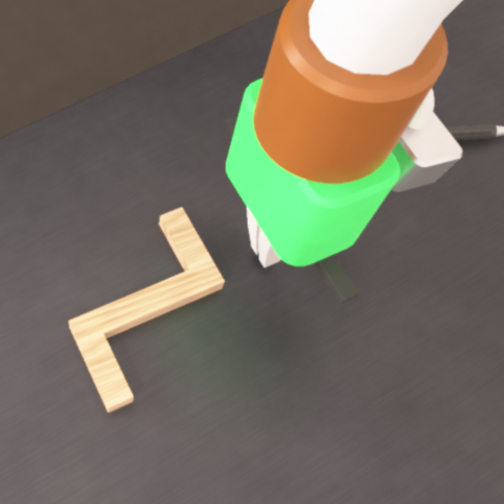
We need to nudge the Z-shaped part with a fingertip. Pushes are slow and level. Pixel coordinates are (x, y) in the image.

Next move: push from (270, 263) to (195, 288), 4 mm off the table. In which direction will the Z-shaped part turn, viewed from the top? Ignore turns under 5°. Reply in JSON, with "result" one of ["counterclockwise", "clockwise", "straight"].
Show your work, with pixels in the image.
In the image, it goes mostly left.
The center of mass is at (147, 304).
The push's line passes through the center of mass.
Pushing left, through the center of mass, slides it with almost no turn.
Answer: {"result": "straight"}
